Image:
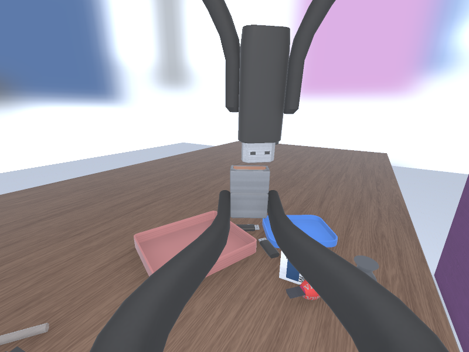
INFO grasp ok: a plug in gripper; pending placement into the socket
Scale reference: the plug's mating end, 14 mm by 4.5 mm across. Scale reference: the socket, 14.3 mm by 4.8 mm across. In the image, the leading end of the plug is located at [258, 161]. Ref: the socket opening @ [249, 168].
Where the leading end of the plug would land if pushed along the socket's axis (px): [257, 166]
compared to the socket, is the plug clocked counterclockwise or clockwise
counterclockwise
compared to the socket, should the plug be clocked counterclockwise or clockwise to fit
clockwise
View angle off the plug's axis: 71 degrees
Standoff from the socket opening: 2.7 mm
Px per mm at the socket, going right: 2.3
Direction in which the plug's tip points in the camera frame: [-0.02, 0.92, 0.39]
